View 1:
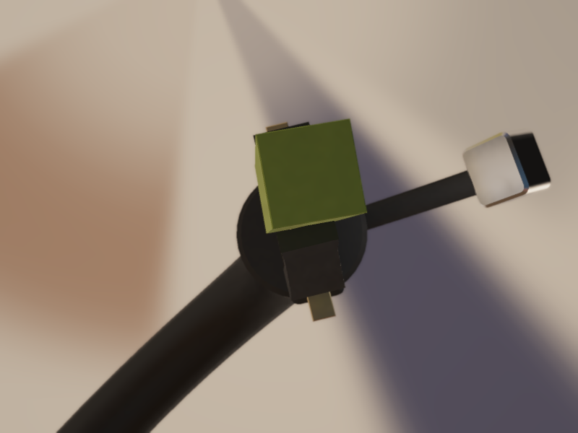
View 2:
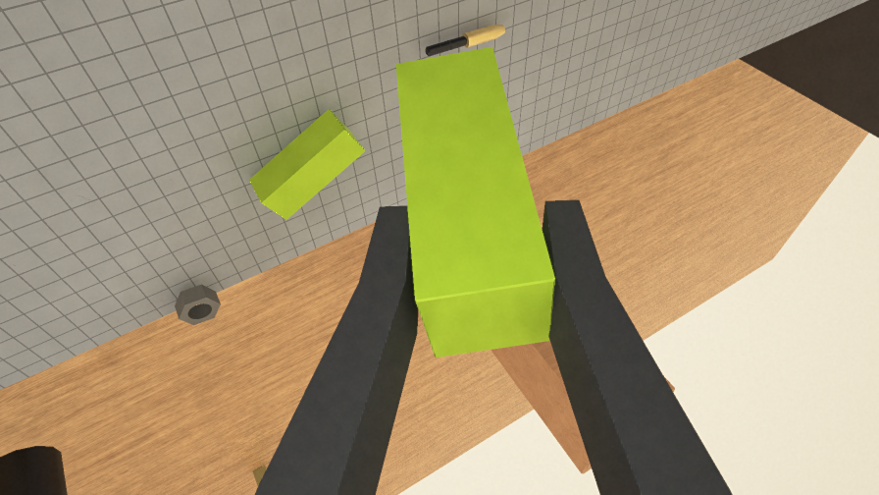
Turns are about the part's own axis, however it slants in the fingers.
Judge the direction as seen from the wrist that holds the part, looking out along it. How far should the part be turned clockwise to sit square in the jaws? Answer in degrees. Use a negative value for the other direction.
3

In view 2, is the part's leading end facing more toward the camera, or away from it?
Away

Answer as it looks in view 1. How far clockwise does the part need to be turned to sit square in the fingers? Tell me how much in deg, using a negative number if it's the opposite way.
-3
